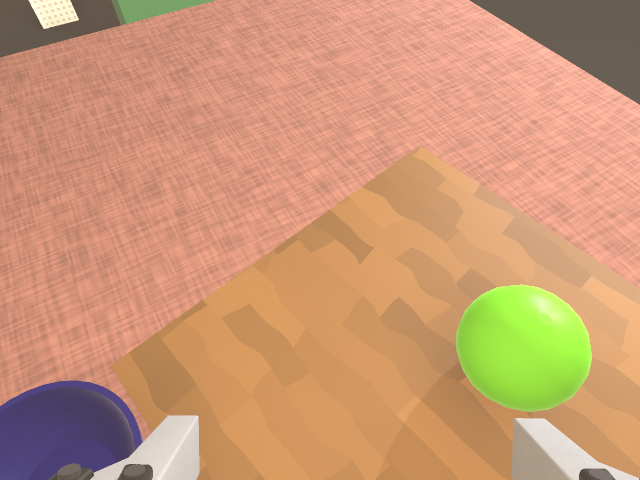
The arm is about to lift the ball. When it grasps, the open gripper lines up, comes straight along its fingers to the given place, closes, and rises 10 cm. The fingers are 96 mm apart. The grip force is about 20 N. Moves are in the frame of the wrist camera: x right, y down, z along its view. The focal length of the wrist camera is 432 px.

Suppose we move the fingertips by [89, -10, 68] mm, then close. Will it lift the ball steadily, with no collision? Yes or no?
Yes

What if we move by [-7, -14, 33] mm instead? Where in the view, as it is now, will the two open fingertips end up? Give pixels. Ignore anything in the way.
[205, 367] and [456, 369]
